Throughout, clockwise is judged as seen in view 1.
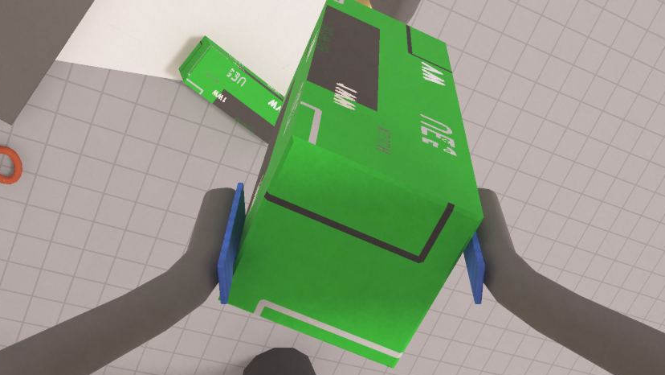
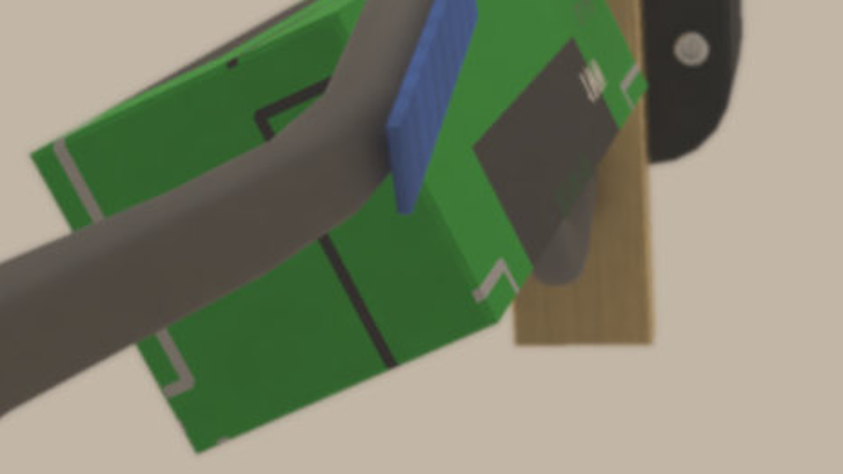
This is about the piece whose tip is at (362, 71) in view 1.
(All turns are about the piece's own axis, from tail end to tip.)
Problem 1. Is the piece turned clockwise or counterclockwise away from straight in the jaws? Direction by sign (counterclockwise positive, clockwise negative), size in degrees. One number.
-24

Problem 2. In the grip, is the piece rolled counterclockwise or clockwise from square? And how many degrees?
clockwise, 24 deg
